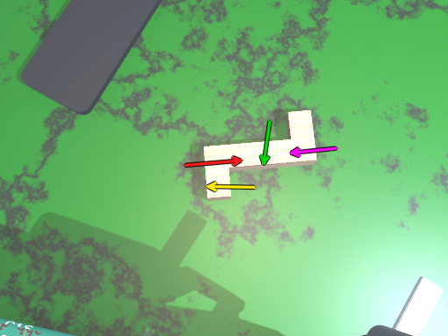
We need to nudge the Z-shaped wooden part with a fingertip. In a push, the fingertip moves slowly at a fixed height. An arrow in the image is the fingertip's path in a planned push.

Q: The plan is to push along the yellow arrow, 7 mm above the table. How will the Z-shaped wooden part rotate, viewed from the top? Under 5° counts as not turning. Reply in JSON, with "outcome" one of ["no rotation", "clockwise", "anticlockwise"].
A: {"outcome": "clockwise"}
